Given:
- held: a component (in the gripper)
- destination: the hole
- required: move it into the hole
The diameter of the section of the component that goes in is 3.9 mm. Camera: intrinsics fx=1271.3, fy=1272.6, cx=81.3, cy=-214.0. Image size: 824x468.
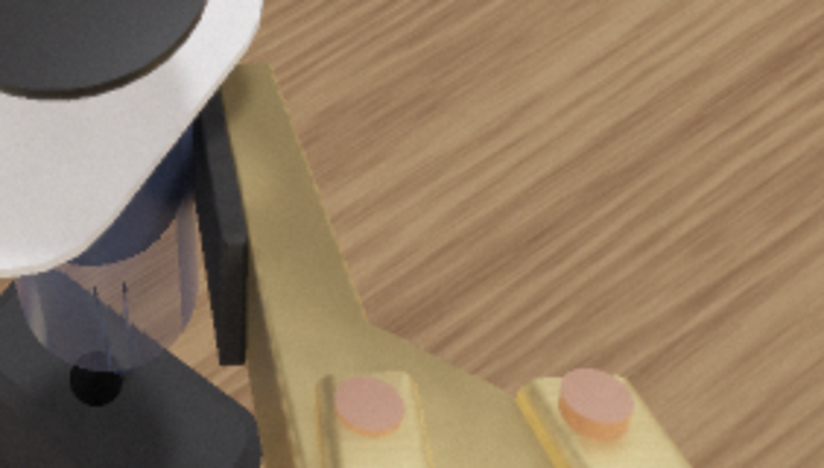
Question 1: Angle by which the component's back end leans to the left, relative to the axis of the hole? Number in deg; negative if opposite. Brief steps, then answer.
Leading end at (120, 362)
50 mm back along its center line: (91, 163)
If it were straight, that would be at (111, 160)
The difference has a component of 20.2 px to the left
At about 9.9 px/mm, that's 20.2 / 9.9 = 2.0 mm
Its back end leans asin(2.0 / 50) = 2° that way, so its leading end points to the right
So: +2
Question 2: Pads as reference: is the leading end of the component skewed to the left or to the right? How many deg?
right, 3°
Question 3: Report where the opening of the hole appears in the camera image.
(96, 378)
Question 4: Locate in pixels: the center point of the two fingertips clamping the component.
(87, 127)
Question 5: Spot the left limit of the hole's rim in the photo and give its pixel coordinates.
(69, 380)
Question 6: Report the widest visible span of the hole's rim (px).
56 px
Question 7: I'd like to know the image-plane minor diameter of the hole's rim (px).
54 px
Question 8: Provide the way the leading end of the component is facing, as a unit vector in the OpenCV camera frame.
[0.08, 0.72, 0.69]
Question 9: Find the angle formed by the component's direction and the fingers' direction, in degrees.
66°
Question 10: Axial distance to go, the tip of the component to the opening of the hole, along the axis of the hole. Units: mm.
1.8 mm
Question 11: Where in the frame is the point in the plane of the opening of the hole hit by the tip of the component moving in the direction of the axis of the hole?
(120, 368)
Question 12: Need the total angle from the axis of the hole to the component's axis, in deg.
2°
